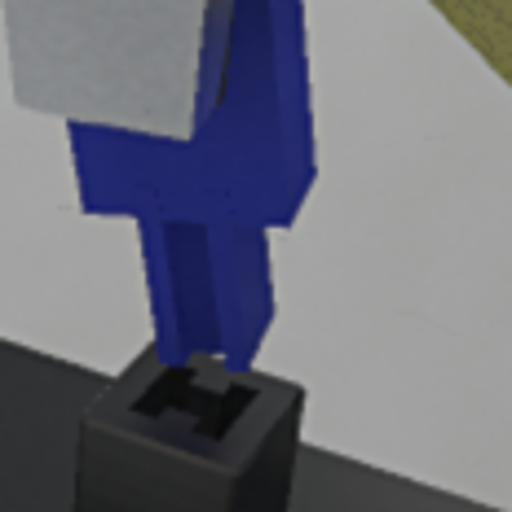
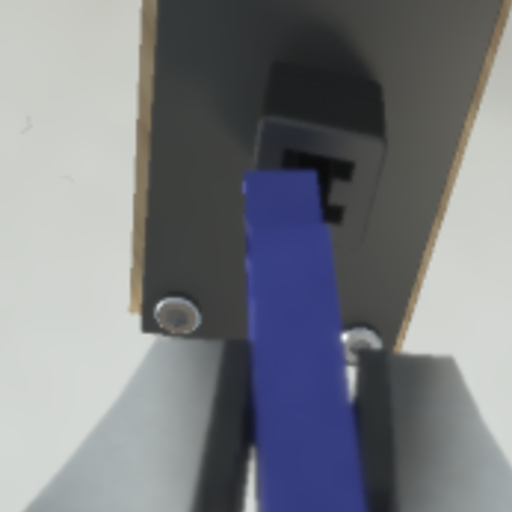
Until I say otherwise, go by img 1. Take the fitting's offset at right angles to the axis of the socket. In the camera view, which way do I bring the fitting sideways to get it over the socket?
To the left
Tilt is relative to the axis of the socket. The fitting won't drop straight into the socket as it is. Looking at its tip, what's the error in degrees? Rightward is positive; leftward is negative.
+11.4°
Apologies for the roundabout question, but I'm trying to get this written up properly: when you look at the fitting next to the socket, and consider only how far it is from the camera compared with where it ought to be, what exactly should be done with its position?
Move it closer to the camera
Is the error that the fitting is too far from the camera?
Yes
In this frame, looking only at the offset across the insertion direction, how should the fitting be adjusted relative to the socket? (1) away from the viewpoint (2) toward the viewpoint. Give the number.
2
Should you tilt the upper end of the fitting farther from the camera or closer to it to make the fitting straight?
farther
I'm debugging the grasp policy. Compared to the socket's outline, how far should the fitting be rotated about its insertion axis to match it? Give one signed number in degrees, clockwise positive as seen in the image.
7.2°
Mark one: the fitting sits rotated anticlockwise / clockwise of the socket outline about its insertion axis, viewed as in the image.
anticlockwise
